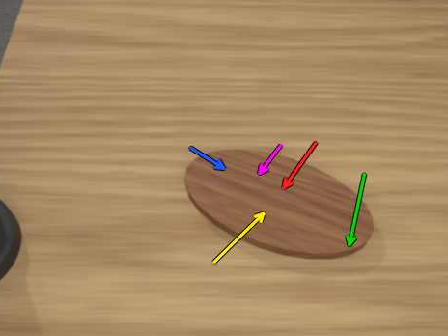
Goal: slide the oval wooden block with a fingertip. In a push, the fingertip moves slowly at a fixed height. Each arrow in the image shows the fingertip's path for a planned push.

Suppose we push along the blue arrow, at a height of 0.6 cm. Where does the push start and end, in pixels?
From (190, 147) to (223, 168)

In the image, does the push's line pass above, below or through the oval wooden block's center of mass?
Through it

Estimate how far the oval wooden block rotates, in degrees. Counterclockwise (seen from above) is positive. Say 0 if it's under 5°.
0
